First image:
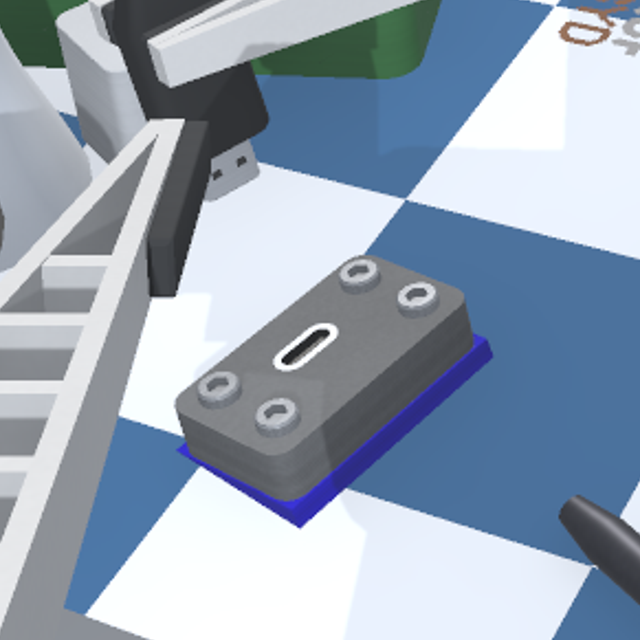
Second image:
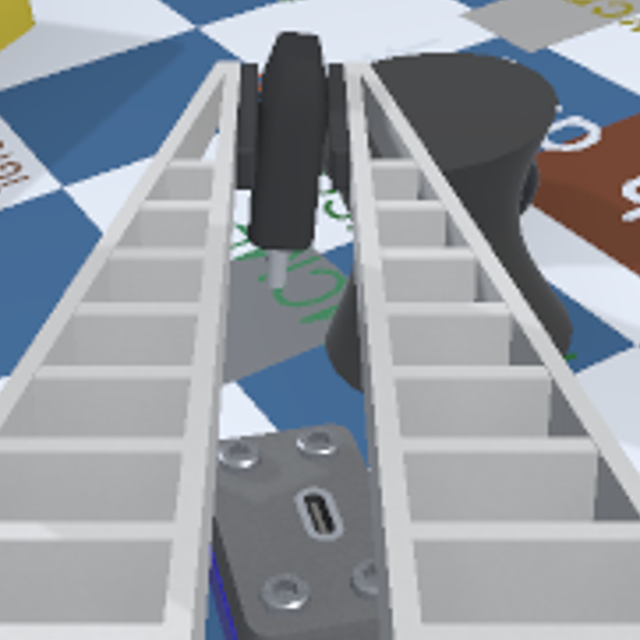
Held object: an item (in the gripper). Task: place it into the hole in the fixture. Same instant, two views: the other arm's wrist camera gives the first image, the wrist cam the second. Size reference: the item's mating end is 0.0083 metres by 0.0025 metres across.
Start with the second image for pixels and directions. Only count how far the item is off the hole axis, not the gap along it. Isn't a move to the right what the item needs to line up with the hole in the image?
Yes
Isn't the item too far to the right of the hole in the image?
No
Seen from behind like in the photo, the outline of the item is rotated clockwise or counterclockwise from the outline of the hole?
clockwise
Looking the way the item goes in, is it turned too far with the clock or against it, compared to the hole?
With it
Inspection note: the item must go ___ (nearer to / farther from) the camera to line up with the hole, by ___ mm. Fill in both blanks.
Nearer to, 6.1 mm
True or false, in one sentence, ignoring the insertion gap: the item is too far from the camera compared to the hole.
True, it is too far from the camera.
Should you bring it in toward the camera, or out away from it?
In toward the camera
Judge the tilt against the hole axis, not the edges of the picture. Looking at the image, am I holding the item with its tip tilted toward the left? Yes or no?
Yes
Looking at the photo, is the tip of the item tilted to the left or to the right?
To the left.
